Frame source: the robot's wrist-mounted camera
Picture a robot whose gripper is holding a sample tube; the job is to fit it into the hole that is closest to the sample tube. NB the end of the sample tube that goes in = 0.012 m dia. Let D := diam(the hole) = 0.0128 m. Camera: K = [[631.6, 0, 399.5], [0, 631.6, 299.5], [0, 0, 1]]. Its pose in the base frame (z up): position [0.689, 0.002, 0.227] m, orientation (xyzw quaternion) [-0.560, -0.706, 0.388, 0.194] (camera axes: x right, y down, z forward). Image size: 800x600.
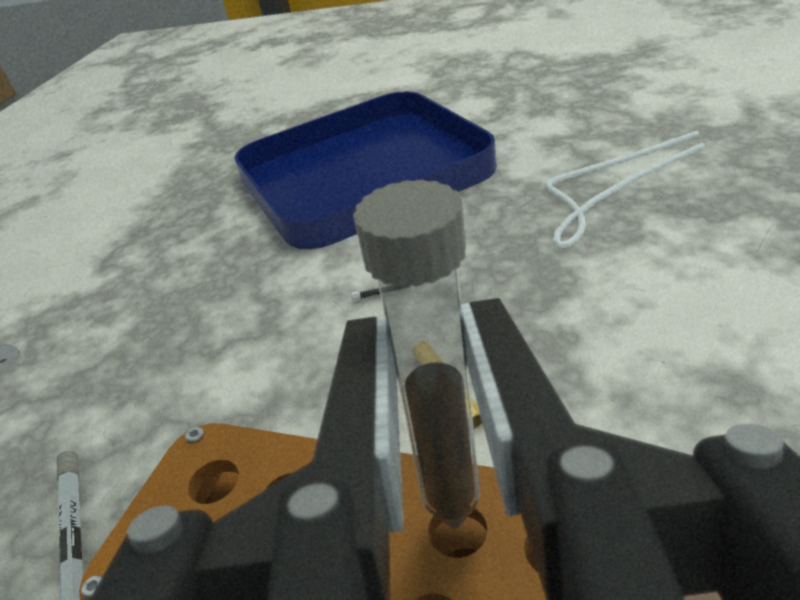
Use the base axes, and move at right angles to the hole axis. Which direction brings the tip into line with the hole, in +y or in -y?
+y
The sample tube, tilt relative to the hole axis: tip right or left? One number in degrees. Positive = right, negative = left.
-1
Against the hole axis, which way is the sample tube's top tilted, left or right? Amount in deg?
right, 1 degree
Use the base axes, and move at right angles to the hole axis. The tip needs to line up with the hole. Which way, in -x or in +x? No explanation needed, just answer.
+x
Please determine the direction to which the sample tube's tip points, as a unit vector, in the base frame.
[0.01, -0.02, -1.00]
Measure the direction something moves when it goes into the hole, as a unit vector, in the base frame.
[0.00, 0.00, -1.00]
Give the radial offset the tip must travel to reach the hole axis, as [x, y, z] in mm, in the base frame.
[0.9, 0.7, 0.0]
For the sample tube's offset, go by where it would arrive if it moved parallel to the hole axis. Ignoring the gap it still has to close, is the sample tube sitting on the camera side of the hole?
No
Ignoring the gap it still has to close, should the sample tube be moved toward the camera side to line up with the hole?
Yes
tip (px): (454, 522)
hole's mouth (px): (457, 529)
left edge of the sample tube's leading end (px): (447, 523)
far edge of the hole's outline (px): (452, 503)
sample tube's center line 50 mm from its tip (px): (429, 356)
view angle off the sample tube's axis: 31 degrees
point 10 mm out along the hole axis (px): (452, 503)
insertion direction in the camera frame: [0.16, 0.76, 0.62]
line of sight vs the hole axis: 31 degrees
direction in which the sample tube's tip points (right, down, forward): [0.14, 0.77, 0.63]
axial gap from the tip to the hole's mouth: 1.4 mm
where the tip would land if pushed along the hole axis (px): (455, 525)
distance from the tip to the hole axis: 1.1 mm
